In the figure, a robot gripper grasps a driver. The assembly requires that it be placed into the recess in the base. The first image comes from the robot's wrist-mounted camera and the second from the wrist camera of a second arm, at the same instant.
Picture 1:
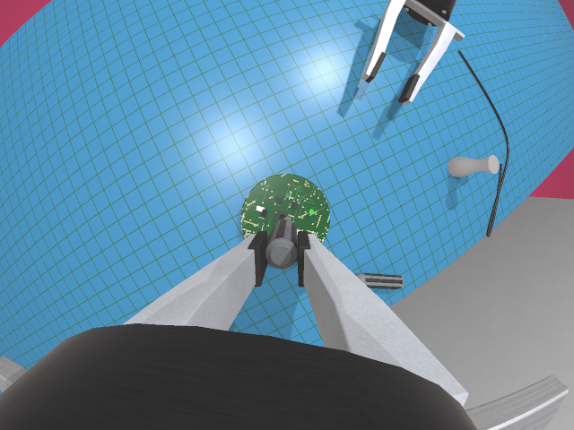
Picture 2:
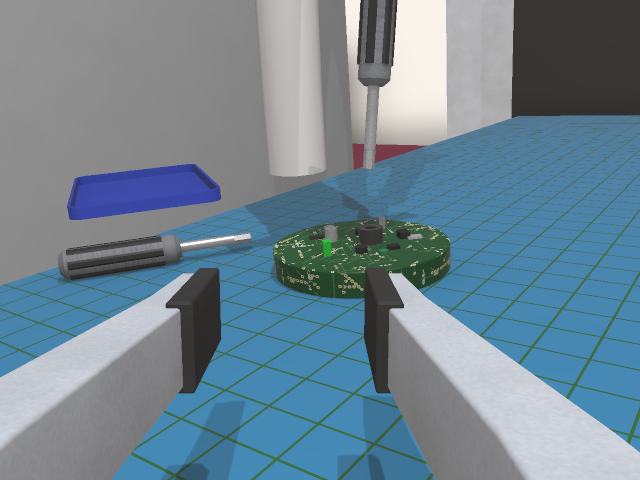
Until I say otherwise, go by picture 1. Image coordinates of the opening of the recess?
(282, 217)
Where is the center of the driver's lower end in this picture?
(287, 219)
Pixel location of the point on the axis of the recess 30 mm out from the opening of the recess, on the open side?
(286, 221)
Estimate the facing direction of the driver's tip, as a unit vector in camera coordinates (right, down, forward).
[0.00, -0.16, 0.99]
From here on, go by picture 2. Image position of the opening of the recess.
(370, 227)
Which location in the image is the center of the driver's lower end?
(368, 169)
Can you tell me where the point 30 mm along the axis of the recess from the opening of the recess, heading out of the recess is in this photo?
(368, 170)
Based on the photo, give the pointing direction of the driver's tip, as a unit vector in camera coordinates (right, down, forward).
[-0.05, 0.99, 0.16]
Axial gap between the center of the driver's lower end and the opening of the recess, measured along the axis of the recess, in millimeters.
31 mm
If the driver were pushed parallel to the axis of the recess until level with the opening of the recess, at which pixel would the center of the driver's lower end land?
(371, 227)
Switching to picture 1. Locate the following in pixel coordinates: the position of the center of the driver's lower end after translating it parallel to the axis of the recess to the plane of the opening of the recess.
(282, 216)
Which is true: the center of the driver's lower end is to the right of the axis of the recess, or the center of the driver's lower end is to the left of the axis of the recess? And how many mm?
0 mm
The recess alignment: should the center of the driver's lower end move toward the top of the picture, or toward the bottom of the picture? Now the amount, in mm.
Down, 1 mm
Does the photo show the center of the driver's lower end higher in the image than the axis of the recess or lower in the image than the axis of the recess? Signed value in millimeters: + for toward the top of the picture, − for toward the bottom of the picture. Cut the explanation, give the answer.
1
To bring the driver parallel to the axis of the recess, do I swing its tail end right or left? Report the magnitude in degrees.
Right, 9 deg
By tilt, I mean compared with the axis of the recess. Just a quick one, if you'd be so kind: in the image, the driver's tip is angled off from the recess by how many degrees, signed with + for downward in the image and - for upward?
-4°
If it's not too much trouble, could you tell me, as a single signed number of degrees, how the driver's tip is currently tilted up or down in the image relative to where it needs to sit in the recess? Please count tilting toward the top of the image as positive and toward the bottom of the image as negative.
+4°
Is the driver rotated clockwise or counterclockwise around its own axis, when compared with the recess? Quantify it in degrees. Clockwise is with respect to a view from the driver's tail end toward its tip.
Unclear from this view: somewhere between 7 deg counterclockwise and 44 deg counterclockwise. I'd look again from closer, or from another side.
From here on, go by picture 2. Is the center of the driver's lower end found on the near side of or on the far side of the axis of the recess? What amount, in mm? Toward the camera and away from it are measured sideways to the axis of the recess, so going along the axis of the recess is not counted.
Near side, 1 mm
